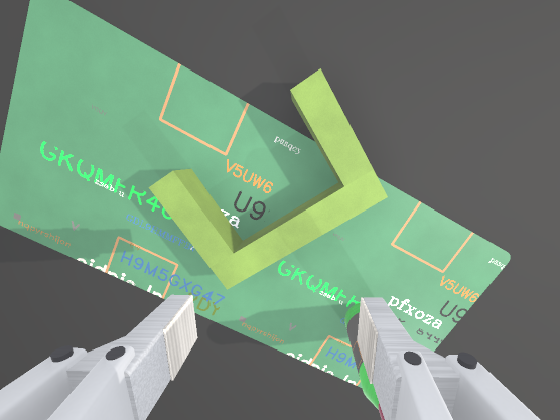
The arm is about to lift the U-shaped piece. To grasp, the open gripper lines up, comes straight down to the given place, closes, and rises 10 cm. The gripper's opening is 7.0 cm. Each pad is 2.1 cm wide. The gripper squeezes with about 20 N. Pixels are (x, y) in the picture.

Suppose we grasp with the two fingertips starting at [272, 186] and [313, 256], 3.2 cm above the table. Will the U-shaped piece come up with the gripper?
Yes.
